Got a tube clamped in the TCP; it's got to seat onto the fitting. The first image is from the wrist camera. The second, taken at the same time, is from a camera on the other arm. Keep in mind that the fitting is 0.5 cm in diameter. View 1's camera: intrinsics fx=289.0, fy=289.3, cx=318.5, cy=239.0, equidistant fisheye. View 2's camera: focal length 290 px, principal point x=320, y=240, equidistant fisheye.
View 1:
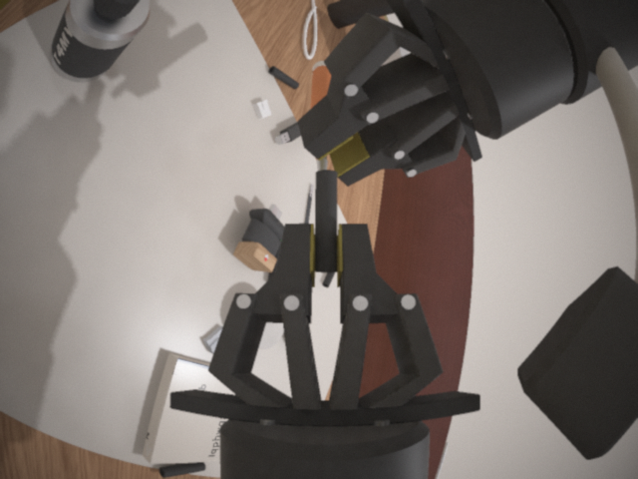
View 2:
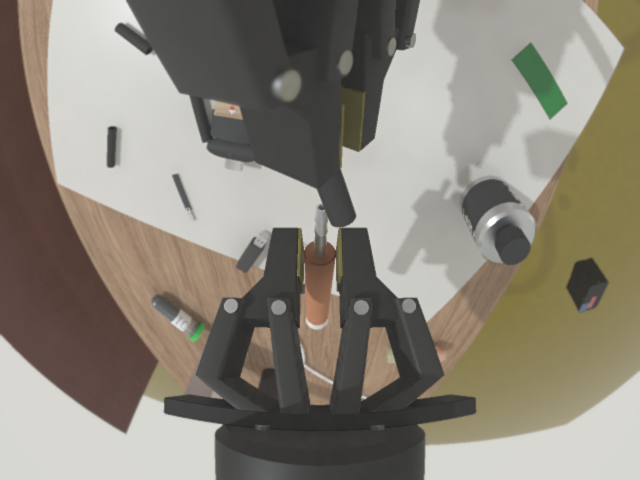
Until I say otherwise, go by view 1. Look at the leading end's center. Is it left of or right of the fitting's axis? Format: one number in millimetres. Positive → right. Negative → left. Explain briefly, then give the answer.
Leading end at x=326, y=172, fitting at x=321, y=183
Gap along the axis ≈ 1.9 mm
Pushed straight on, it lands at x=326, y=168
Its miss has a component of 4.4 px right
Scale that way ≈ 2.46 px/mm
Offset = 4.4 / 2.46 = 1.8 mm
So: 1.8

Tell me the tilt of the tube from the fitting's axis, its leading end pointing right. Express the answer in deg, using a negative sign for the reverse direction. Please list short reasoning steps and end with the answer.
Leading end at x=326, y=172
30 mm back along its center line: x=326, y=249
If it were straight, that would be at x=326, y=241
The difference has a component of 0.1 px right
At about 2.8 px/mm, that's 0.1 / 2.8 = 0.0 mm
Its tail end leans asin(0.0 / 30) = 0° that way
So: 0

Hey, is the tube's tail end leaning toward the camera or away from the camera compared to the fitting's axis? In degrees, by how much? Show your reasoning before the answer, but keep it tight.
If it were straight, the tube would be seen about 49° from end-on
It's seen about 75° from end-on
Its tail end leans 75 - 49 = 26° away from the camera, so its leading end points toward the camera
So: 26 degrees away

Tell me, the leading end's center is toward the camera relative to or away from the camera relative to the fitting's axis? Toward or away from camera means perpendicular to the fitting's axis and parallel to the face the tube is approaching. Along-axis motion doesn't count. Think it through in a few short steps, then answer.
View 1: leading end at x=326, y=172, fitting at x=321, y=183
View 2: leading end at x=343, y=219, fitting at x=322, y=207
Let g be the gap along the axis, d the offset away from view 1's camera, and s the offset to the right in view 1
s ≈ 1.8 mm
In view 1 it looks -4.4 mm out along the axis: 0.78 g + 0.62 d - 0.01 s = -4.4
In view 2 it looks 6.9 mm across the axis (right is positive): -0.83 d - 0.55 s = 6.9
Solving: g = 1.9 mm, d = -9.5 mm
So: Toward
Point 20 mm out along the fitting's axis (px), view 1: x=321, y=224
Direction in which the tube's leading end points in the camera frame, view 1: [0.01, -1.00, 0.02]
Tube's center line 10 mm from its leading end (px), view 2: x=333, y=192
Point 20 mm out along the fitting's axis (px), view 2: x=324, y=158
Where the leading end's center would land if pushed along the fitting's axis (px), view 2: x=342, y=223

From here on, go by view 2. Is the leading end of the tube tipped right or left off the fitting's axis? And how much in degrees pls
22 degrees right

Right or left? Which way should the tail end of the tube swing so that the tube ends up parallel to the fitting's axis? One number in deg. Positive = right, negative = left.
22
